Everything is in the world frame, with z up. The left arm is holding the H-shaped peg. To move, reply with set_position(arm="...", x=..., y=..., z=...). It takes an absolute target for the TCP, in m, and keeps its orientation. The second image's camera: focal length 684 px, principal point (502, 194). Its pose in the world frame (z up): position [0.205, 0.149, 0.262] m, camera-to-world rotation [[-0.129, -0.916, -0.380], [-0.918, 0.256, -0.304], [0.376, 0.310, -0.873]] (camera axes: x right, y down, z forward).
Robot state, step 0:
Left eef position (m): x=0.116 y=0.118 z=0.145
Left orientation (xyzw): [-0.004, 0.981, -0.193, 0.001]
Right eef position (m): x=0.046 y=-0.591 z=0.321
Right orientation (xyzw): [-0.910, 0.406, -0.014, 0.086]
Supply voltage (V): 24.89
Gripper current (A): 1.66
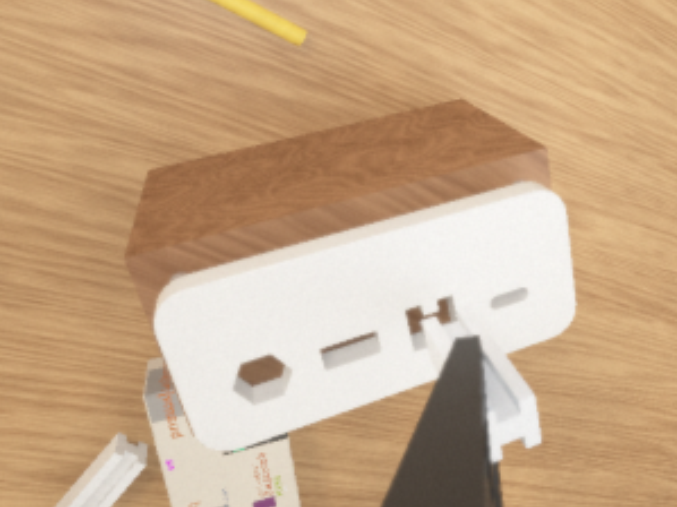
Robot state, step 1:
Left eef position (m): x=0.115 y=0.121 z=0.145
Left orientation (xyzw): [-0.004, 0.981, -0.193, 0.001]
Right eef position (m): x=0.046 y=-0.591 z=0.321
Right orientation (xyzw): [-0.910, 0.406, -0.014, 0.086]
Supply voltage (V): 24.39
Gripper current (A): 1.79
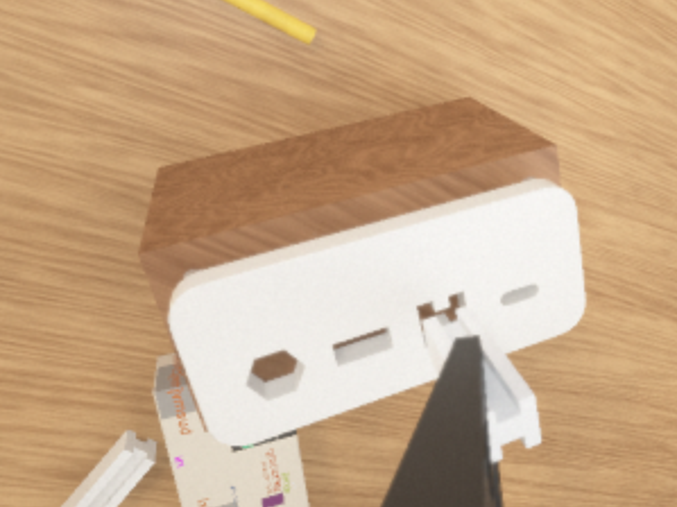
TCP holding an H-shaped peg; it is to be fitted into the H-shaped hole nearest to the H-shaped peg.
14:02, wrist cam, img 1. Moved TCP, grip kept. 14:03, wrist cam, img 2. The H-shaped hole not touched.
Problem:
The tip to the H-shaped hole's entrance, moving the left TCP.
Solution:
set_position(arm="left", x=0.111, y=0.119, z=0.133)
